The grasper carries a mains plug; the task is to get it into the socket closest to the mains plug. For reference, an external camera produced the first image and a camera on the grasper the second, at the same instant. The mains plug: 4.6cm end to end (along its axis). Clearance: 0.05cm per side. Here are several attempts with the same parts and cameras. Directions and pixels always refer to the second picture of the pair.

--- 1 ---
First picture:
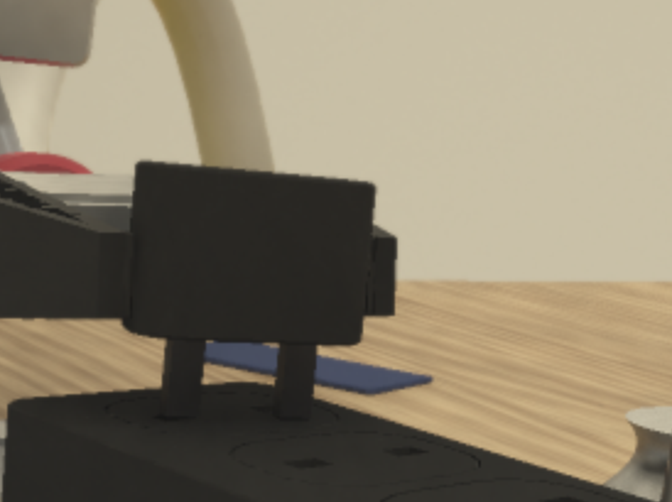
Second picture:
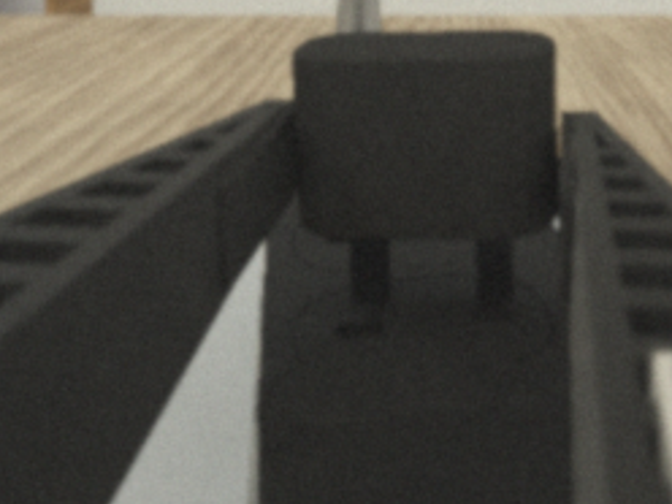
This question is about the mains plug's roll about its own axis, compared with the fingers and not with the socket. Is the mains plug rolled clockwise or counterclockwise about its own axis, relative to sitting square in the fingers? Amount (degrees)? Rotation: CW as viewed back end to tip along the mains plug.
0°
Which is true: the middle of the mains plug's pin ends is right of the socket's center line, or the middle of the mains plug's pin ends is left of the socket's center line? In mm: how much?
right, 1.5 mm
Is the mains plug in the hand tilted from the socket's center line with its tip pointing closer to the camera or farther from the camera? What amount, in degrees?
farther, 2°
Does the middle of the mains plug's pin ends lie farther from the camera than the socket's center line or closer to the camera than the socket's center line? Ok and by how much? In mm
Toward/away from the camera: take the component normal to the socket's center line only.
farther, 7.5 mm
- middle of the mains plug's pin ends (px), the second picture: (433, 297)

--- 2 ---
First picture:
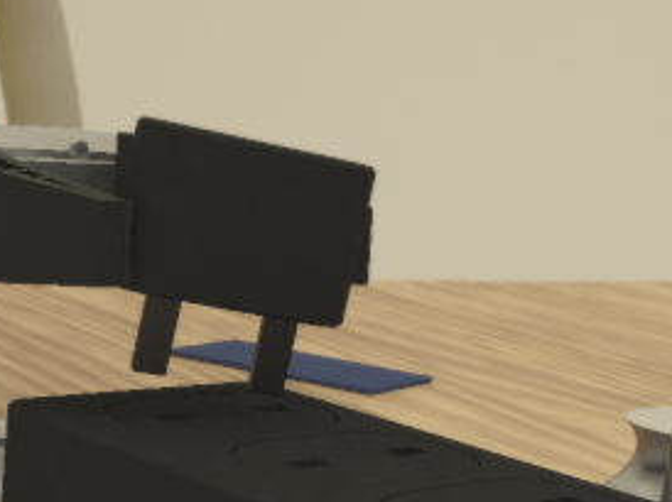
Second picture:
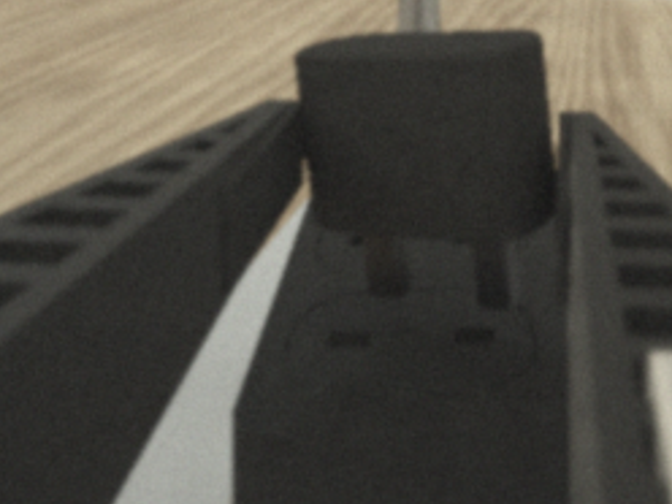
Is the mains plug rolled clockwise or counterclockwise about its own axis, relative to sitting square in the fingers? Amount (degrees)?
clockwise, 22°
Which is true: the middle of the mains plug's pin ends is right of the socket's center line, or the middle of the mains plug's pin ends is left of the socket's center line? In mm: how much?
right, 5.3 mm
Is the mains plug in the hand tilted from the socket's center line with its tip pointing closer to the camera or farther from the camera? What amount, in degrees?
closer, 4°
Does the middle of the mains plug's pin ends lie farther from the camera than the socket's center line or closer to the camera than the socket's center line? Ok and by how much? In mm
farther, 0.9 mm
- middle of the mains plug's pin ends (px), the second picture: (443, 299)

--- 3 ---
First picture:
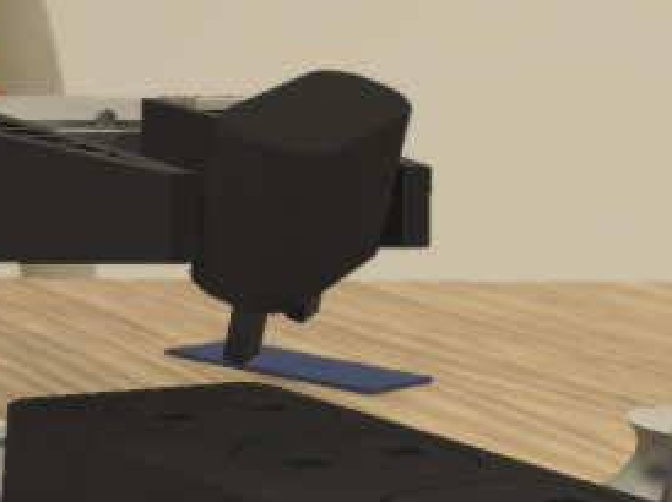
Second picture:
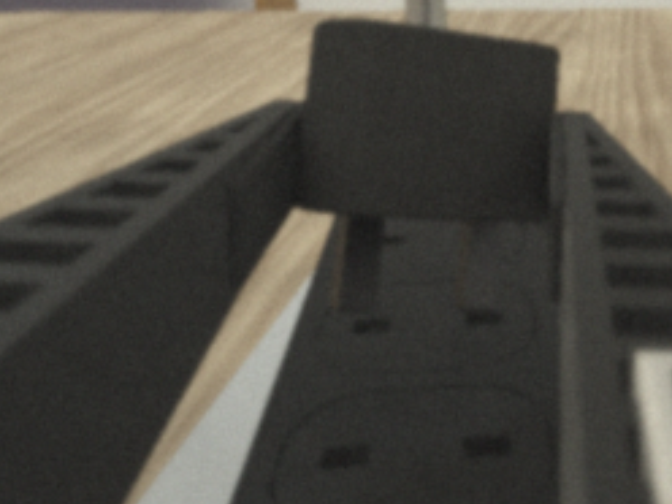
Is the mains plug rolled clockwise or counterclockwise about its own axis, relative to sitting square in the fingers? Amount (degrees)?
counterclockwise, 30°
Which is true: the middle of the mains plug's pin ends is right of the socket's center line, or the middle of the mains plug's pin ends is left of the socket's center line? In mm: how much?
right, 0.9 mm
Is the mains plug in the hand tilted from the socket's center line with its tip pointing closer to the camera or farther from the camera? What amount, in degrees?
closer, 19°
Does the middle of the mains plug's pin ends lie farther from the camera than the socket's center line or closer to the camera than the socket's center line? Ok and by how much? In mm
farther, 12.2 mm
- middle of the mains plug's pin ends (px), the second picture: (415, 310)
